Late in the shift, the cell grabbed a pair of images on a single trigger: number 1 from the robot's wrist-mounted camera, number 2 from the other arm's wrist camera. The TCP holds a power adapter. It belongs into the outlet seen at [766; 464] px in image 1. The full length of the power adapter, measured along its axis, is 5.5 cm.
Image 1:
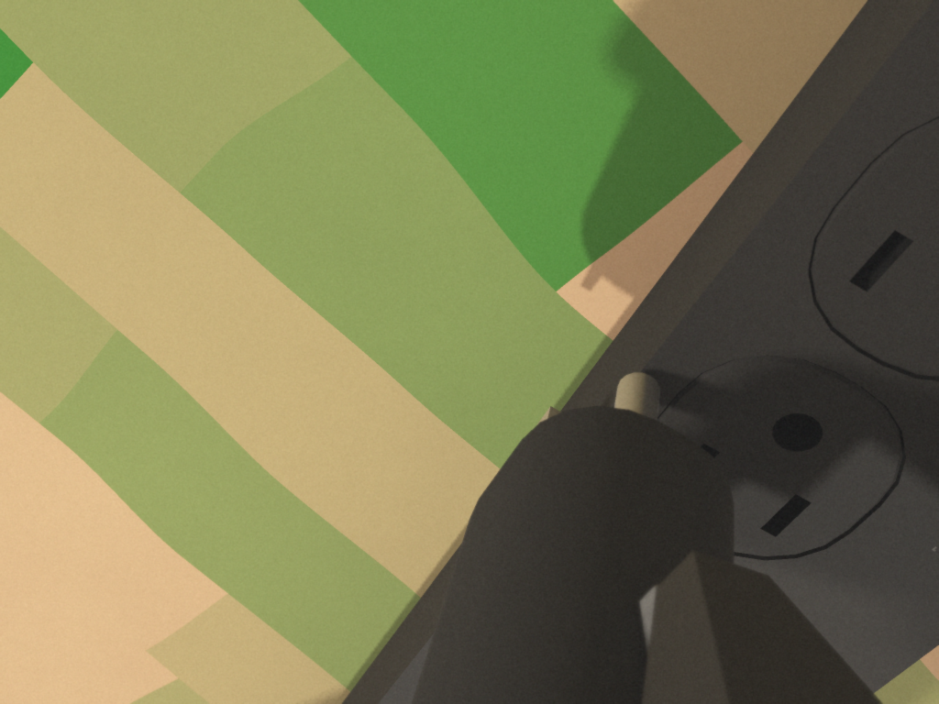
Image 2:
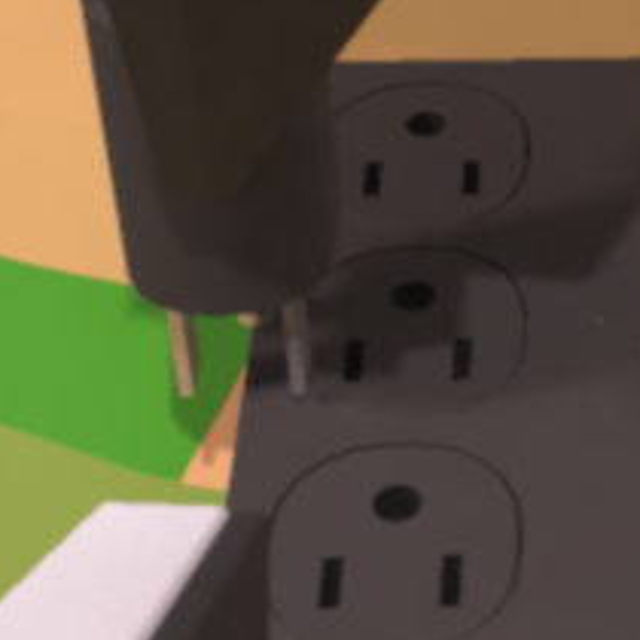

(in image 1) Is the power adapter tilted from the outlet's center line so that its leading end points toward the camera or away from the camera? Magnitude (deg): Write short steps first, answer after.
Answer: Leading end at (612, 422)
30 mm back along its center line: (581, 608)
If it were straight, that would be at (574, 616)
The difference has a component of 8.3 px toward the camera
At about 7.38 px/mm, that's 8.3 / 7.38 = 1.1 mm
Its tail end leans asin(1.1 / 30) = 2° that way, so its leading end points away from the camera
Answer: Away, 2°

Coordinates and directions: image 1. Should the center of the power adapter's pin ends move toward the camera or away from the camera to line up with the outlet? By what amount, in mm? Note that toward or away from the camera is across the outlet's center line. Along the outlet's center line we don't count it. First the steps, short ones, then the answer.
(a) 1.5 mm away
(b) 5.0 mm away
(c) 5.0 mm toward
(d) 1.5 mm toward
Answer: Image 1: leading end at (612, 422), outlet at (766, 464)
Image 2: leading end at (252, 349), outlet at (410, 329)
Let g be the gap along the axis, d the offset away from image 1's camera, and s the offset to the right in image 1
s ≈ -18.0 mm
In image 1 it looks -4.4 mm out along the axis: 0.64 g + 0.77 d + 0.08 s = -4.4
In image 2 it looks -0.5 mm out along the axis: 0.73 g - 0.64 d + 0.26 s = -0.5
Solving: g = 1.4 mm, d = -5.0 mm
Answer: b

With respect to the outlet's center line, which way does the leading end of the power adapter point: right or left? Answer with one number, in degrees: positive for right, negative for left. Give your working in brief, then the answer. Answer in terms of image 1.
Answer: Leading end at (612, 422)
30 mm back along its center line: (581, 608)
If it were straight, that would be at (574, 616)
The difference has a component of 6.9 px right
At about 10.76 px/mm, that's 6.9 / 10.76 = 0.6 mm
Its tail end leans asin(0.6 / 30) = 1° that way, so its leading end points left
Answer: -1
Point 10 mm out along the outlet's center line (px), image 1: (766, 523)
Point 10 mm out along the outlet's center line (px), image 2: (405, 267)
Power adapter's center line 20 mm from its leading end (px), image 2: (234, 215)
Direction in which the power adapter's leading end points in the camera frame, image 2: [-0.01, 0.80, 0.59]
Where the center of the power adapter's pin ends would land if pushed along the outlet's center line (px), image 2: (253, 357)
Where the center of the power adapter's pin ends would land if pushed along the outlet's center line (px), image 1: (613, 414)
